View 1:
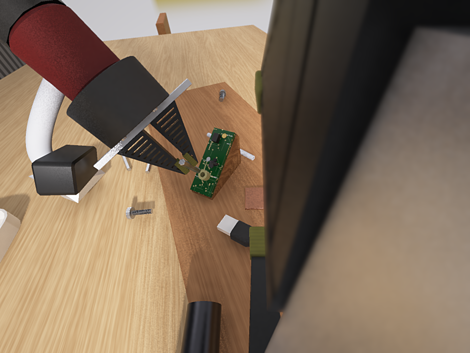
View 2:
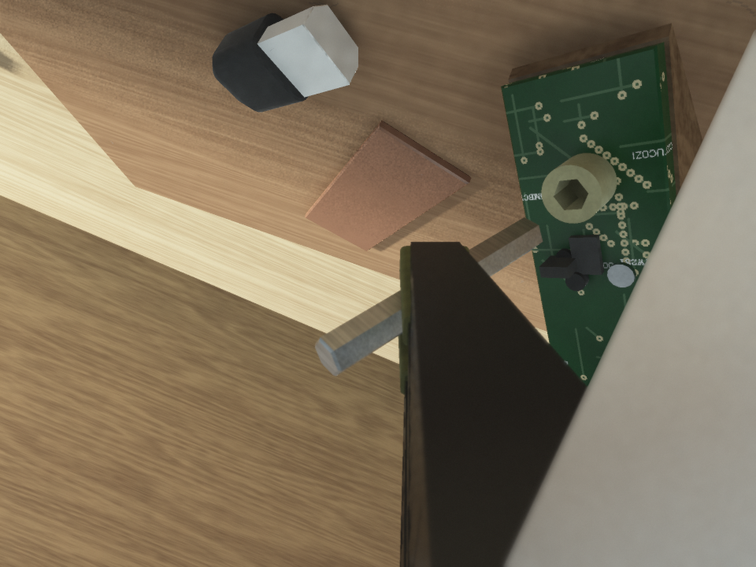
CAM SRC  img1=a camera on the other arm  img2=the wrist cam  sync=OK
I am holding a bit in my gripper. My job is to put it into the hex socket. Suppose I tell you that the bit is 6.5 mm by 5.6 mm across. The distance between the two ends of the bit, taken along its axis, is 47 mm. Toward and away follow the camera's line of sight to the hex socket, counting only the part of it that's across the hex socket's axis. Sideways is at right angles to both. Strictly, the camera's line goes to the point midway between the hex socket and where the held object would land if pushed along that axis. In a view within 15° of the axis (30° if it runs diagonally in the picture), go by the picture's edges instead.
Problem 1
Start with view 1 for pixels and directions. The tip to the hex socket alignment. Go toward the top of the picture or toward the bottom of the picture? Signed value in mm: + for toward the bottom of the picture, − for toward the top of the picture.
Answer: 2.3

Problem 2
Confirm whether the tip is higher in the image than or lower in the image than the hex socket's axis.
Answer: Higher

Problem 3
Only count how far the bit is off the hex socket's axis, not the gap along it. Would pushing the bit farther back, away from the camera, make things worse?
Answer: No

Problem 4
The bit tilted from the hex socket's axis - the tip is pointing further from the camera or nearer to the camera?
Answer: Further
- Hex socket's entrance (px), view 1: (202, 174)
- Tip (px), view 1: (198, 170)
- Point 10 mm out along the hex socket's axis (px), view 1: (198, 172)
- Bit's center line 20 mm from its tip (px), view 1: (192, 167)
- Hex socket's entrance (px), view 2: (570, 194)
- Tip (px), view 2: (529, 232)
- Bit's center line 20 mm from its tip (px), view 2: (455, 278)
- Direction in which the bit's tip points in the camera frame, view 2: [0.77, -0.43, 0.48]
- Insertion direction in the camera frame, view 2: [0.64, -0.44, 0.64]
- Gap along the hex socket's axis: 14.8 mm
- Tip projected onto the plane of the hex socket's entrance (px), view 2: (561, 205)
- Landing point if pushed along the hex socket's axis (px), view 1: (204, 173)
